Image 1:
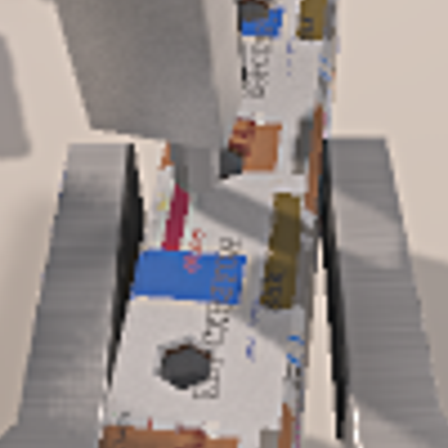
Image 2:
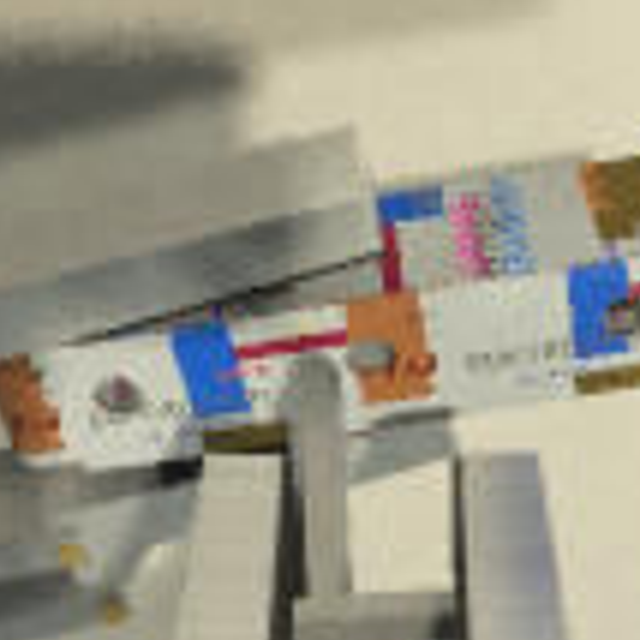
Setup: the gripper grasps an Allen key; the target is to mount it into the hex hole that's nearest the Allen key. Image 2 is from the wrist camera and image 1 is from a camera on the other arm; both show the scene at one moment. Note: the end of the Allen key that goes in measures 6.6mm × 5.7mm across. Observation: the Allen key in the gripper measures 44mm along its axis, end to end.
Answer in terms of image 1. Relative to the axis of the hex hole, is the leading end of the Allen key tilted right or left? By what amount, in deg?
Unclear from this view: probably between 20° left and 8° right. A closer look or another angle would help.

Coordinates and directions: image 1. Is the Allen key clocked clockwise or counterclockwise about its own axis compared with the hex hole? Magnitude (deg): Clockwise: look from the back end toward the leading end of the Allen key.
Can't tell exactly from this view: probably between 21° clockwise and 8° counterclockwise. I'd look again from closer, or from another side.

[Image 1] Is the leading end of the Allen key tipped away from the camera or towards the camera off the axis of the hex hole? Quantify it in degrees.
Unclear from this view: probably between 9° towards and 26° away. I'd look again from closer, or from another side.

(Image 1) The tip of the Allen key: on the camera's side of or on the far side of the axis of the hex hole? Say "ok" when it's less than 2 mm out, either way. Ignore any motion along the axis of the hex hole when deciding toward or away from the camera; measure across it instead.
Camera's side

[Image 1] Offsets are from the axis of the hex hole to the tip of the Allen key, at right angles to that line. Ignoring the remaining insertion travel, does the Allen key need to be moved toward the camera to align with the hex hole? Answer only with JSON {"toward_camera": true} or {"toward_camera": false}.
{"toward_camera": false}
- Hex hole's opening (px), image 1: (221, 159)
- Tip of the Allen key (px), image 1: (197, 179)
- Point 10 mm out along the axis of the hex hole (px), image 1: (218, 111)
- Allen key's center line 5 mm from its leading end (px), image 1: (194, 156)
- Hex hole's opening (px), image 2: (369, 361)
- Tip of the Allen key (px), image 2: (315, 372)
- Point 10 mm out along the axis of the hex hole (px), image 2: (373, 413)
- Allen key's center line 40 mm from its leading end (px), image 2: (324, 617)
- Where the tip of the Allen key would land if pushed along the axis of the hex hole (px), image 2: (315, 356)
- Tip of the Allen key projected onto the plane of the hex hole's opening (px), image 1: (199, 194)
